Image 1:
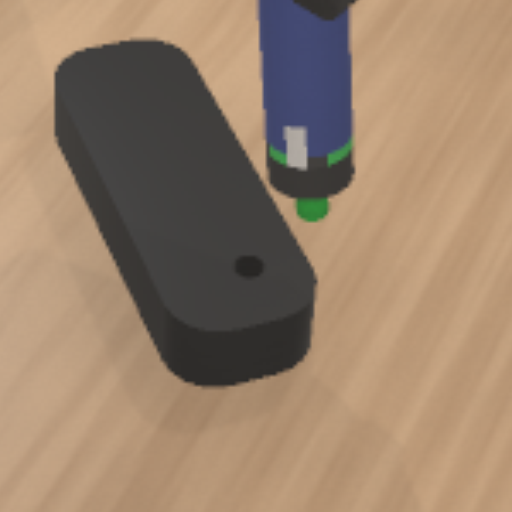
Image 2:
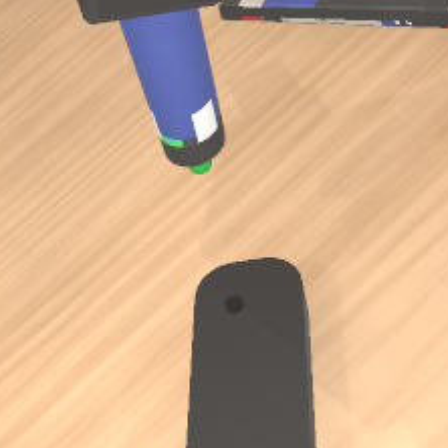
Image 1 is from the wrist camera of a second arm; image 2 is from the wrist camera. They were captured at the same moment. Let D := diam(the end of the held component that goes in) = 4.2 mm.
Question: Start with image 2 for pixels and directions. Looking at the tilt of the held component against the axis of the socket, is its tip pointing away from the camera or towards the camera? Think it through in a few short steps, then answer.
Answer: Tip at (201, 166)
20 mm back along its center line: (176, 78)
If it were straight, that would be at (168, 71)
The difference has a component of 9.0 px towards the camera
At about 3.7 px/mm, that's 9.0 / 3.7 = 2.4 mm
Its rear end leans asin(2.4 / 20) = 7° that way, so its tip points away from the camera
=> Away

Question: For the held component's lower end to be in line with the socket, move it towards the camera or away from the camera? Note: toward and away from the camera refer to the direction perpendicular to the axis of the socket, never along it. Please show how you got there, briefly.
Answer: Image 2: tip at (201, 166), socket at (234, 304)
Image 1: tip at (312, 212), socket at (249, 266)
Let g be the gap along the axis, d the offset away from image 2's camera, and s the offset to the right in image 2
s ≈ 3.0 mm
In image 2 it looks 25.8 mm out along the axis: 0.6 g + 0.8 d - 0.02 s = 25.8
In image 1 it looks 7.4 mm out along the axis: 0.72 g - 0.52 d - 0.45 s = 7.4
Solving: g = 23.0 mm, d = 15.1 mm
=> Towards
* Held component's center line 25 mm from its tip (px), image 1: (305, 49)
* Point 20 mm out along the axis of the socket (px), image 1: (257, 157)
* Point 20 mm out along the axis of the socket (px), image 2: (209, 239)
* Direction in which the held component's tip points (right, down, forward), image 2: [0.28, 0.40, 0.87]
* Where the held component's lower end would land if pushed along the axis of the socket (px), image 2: (228, 246)
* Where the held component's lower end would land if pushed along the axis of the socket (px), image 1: (300, 339)
